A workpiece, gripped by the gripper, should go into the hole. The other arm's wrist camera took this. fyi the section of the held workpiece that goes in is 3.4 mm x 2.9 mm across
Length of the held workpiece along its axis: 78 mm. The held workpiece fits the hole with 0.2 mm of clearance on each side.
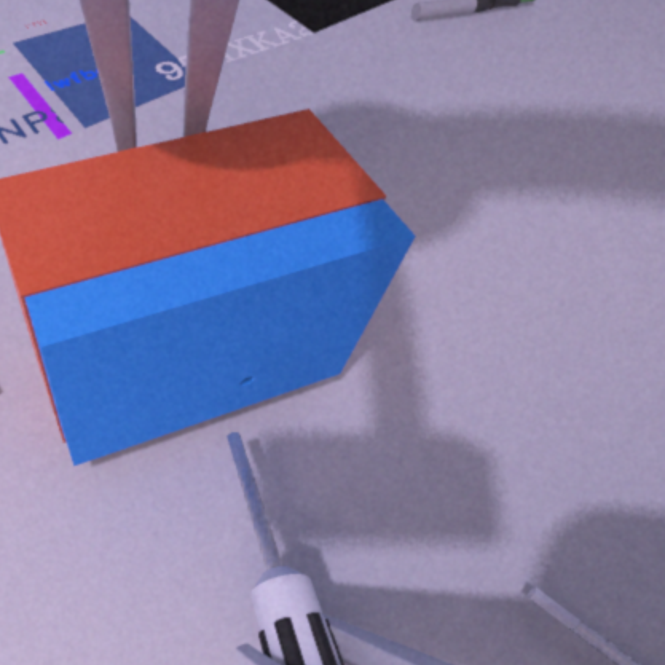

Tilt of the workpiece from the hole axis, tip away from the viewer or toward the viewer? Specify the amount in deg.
15° away
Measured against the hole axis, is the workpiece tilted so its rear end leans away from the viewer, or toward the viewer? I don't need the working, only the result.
toward
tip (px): [233, 435]
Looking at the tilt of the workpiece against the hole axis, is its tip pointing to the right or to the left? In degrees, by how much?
7° right
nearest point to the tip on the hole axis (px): [269, 423]
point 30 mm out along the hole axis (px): [306, 490]
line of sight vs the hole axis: 66°
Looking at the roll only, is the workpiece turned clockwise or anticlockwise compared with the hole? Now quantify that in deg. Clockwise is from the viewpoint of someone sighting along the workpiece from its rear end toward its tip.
Hard to tell from this view: probably between 49° clockwise and 3° anticlockwise. A closer look or another angle would help.
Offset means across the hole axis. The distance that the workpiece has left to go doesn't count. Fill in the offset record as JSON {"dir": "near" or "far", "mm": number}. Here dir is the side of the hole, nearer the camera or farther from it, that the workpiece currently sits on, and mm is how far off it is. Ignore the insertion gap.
{"dir": "near", "mm": 4}
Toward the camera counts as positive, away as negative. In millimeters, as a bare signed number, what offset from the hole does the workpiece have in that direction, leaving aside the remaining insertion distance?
4
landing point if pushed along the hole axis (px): [211, 392]
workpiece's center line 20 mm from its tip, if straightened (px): [273, 514]
